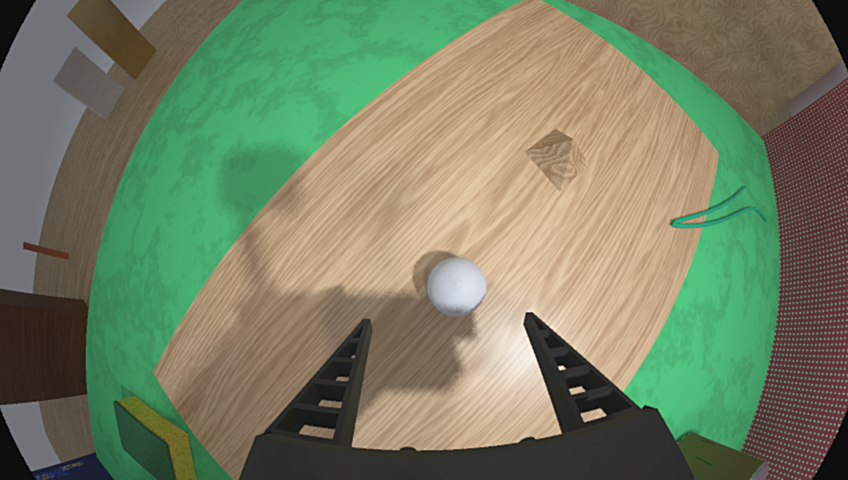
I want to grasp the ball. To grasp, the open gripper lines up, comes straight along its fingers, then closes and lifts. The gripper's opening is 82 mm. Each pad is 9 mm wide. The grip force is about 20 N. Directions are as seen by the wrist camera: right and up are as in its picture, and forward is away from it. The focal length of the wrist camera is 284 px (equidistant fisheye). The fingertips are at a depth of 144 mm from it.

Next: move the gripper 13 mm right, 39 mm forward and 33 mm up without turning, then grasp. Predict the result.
It slips out as the fingers close.
